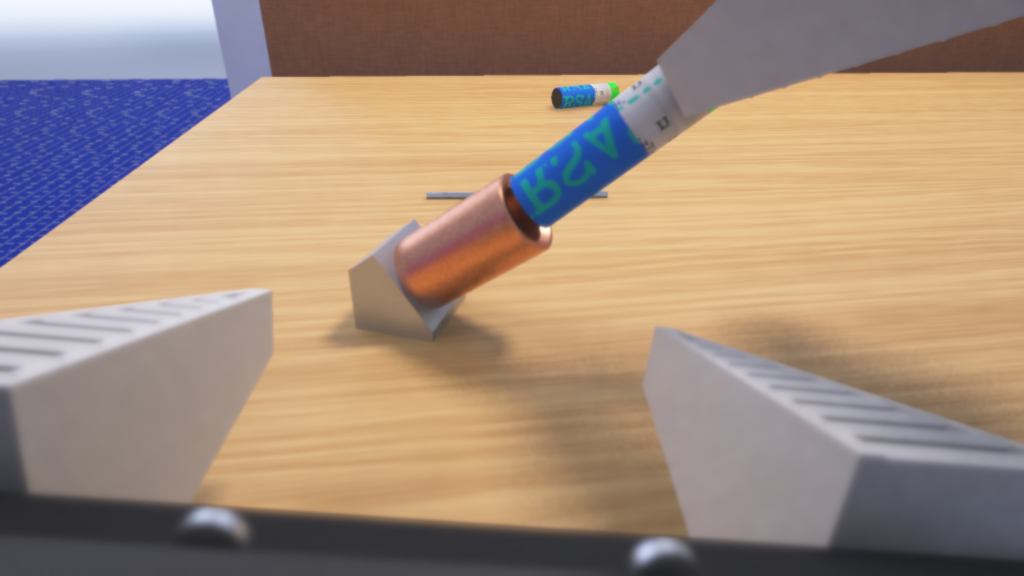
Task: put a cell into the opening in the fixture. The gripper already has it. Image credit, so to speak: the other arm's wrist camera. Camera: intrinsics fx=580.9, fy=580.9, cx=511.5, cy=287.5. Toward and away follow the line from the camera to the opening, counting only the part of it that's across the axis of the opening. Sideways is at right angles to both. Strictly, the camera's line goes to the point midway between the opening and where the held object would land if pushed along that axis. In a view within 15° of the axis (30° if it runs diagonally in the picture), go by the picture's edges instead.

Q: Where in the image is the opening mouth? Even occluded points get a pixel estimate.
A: [528, 211]

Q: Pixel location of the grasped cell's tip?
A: [527, 204]

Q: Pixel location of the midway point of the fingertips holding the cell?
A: [677, 86]

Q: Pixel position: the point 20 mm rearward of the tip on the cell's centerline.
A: [600, 150]

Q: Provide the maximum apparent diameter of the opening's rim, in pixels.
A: 62

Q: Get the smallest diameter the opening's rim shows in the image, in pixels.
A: 24

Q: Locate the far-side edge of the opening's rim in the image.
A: [538, 205]

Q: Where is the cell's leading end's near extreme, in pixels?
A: [521, 207]

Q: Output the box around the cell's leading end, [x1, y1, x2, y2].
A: [508, 178, 546, 229]

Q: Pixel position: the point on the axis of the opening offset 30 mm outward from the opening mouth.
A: [639, 145]

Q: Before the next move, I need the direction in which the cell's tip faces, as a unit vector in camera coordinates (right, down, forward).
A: [-0.78, 0.53, 0.33]

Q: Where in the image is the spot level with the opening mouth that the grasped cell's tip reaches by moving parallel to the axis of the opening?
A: [519, 209]

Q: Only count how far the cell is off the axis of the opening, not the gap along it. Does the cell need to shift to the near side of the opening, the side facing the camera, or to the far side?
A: far

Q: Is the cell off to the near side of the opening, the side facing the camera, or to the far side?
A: near

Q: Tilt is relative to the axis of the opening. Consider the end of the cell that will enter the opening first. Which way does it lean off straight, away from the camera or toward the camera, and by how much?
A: Toward the camera, 9.8°

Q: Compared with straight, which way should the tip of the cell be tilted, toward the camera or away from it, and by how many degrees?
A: Away from the camera, 9.8°
